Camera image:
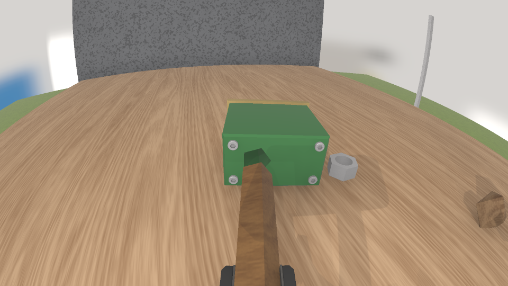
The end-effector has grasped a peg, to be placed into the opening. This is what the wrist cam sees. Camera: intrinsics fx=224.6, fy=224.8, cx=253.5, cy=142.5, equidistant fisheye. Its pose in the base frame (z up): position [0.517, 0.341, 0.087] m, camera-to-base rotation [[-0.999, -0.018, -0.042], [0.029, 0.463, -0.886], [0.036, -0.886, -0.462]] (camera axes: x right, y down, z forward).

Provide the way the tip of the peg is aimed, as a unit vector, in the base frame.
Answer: [-0.04, -1.00, 0.03]
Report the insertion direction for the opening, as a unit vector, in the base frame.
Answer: [0.00, -1.00, 0.00]
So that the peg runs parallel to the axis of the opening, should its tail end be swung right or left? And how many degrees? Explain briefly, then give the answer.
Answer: Tip at (256, 173)
50 mm back along its center line: (255, 264)
If it were straight, that would be at (261, 262)
The difference has a component of 6.0 px left
At about 3.08 px/mm, that's 6.0 / 3.08 = 1.9 mm
Its tail end leans asin(1.9 / 50) = 2° that way, so its tip points right
Answer: 2 degrees right
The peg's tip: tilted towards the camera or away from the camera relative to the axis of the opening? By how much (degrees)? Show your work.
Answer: Tip at (256, 173)
50 mm back along its center line: (255, 264)
If it were straight, that would be at (261, 262)
The difference has a component of 2.4 px away from the camera
At about 1.54 px/mm, that's 2.4 / 1.54 = 1.6 mm
Its tail end leans asin(1.6 / 50) = 2° that way, so its tip points towards the camera
Answer: 2 degrees towards
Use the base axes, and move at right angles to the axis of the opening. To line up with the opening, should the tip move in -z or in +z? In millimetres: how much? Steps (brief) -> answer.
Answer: Move right ≈ 0.4 mm, along [-1.00, 0.00, 0.10]
Move away from the camera ≈ -0.6 mm, along [-0.10, 0.00, -1.00]
z: 0.4 × 0.1 + -0.6 × -1.0 = 0.6 mm
Answer: 0.6 mm +z
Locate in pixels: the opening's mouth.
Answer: (256, 160)
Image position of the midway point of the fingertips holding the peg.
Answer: (257, 268)
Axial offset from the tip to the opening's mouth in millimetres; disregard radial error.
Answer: 11.3 mm
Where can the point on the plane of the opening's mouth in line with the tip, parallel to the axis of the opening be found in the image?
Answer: (255, 161)
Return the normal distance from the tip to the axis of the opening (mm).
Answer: 0.7
